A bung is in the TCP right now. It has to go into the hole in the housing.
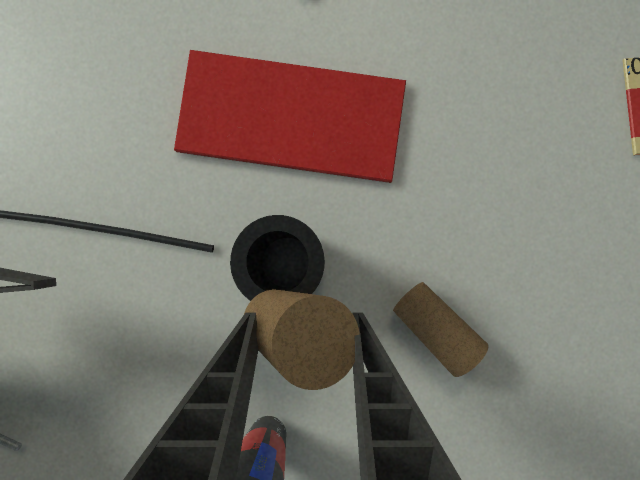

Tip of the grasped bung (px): (273, 320)
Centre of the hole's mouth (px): (277, 261)
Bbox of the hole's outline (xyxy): [246, 231, 308, 292]
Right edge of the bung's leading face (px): (302, 318)
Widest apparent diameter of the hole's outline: 62 px
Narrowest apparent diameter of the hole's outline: 61 px
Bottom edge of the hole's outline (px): (277, 293)

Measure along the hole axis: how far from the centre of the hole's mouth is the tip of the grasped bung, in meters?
Unclear when looking along the axis: about 0.006 to 0.024 m. A look from the side would settle it.
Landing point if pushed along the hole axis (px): (277, 315)

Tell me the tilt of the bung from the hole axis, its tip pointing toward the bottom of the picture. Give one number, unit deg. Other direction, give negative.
-1

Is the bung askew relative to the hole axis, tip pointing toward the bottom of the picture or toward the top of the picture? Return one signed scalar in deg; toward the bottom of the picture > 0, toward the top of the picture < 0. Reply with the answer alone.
-1

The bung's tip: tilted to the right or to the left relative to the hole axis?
Left

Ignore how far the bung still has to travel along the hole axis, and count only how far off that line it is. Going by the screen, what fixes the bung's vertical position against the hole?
Bring it higher

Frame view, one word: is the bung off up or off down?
down
